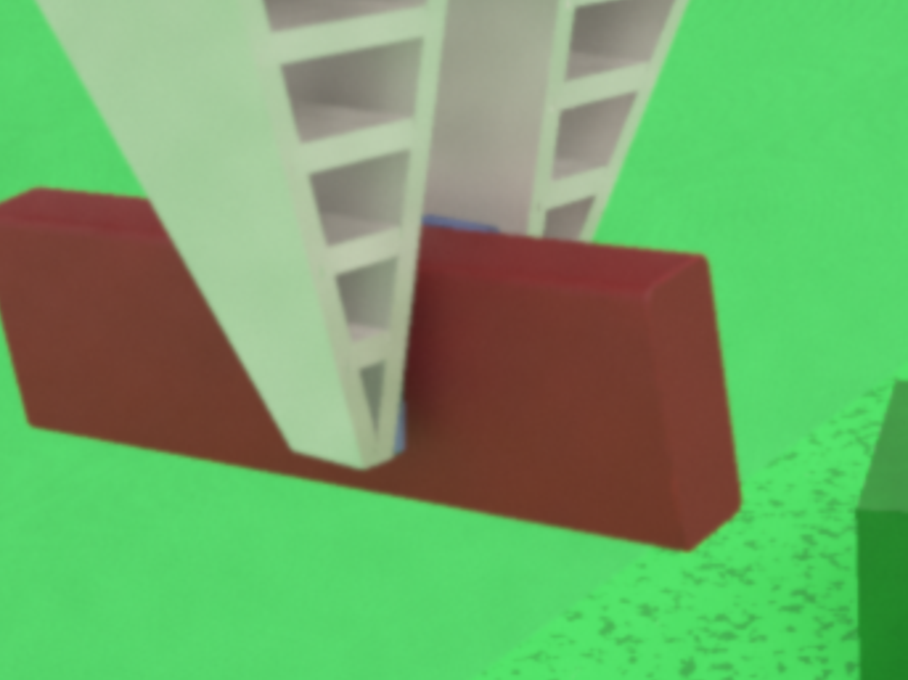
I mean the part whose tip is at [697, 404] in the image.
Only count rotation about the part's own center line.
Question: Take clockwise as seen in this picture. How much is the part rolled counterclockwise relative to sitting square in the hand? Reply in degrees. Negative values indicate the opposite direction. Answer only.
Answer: 8.9
